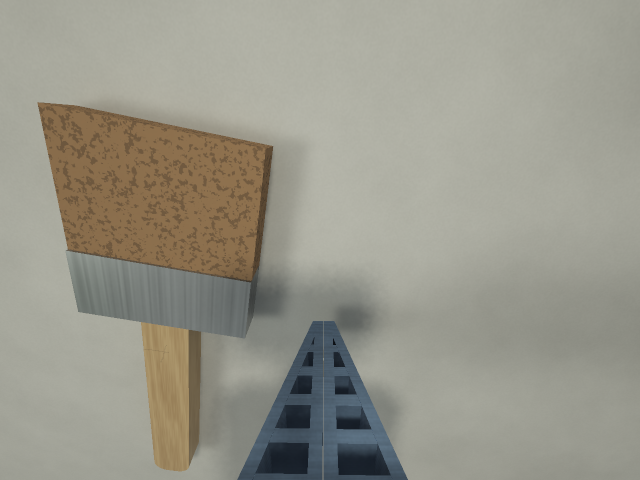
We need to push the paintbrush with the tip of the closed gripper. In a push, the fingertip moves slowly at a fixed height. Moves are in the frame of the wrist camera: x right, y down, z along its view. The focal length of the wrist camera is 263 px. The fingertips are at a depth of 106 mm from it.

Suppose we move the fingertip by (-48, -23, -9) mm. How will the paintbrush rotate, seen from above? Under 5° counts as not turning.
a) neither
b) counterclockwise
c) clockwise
b
